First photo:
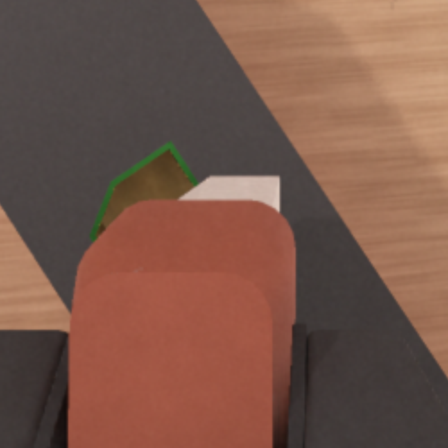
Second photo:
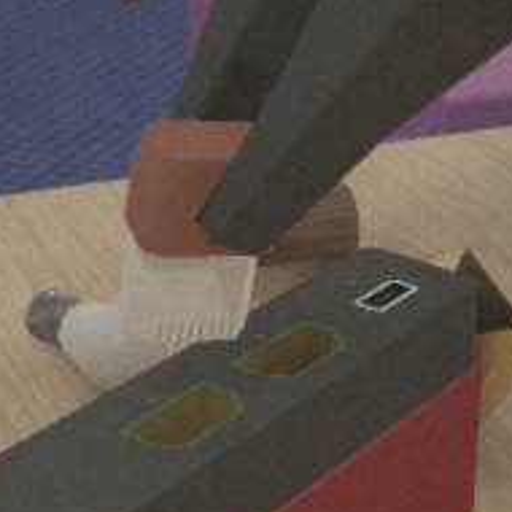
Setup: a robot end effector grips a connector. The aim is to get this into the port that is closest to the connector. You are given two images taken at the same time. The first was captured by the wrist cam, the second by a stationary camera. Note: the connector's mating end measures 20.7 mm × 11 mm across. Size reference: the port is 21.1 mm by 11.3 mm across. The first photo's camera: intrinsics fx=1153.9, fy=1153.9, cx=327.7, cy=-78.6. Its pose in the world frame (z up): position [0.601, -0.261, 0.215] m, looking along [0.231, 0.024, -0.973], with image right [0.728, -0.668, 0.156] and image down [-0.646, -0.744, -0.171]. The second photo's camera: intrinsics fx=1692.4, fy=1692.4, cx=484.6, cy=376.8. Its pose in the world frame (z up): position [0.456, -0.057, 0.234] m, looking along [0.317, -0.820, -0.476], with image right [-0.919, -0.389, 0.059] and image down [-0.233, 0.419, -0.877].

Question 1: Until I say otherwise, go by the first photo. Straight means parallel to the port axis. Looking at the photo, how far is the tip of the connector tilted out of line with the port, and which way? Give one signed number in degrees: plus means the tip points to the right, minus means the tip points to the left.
9°
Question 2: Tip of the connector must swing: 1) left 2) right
1
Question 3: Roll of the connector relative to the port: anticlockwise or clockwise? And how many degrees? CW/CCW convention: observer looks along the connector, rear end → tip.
34° clockwise
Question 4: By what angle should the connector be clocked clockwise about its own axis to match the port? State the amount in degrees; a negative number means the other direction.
-34
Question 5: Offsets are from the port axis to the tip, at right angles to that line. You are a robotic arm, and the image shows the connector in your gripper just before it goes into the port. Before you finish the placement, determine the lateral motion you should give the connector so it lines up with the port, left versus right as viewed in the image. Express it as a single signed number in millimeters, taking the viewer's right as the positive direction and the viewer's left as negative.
-4 mm
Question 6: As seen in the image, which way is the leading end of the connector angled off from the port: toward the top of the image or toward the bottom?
top
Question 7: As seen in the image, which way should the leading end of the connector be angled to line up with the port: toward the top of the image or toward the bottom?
bottom
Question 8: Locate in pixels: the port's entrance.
(178, 261)
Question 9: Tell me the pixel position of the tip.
(221, 287)
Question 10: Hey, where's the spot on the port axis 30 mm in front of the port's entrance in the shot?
(189, 303)
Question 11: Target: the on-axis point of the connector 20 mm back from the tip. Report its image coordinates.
(197, 355)
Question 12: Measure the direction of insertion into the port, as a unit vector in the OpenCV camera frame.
[-0.16, 0.17, 0.97]
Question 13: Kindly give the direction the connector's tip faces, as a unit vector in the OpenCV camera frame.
[0.00, 0.05, 1.00]
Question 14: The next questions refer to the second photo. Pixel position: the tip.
(184, 323)
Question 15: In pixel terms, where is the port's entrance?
(189, 417)
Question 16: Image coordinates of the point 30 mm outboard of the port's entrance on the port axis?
(185, 259)
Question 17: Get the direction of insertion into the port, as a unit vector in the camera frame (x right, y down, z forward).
[-0.06, 0.88, 0.48]
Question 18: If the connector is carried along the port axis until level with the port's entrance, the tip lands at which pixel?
(187, 406)
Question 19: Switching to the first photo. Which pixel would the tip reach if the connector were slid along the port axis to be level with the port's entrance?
(211, 266)
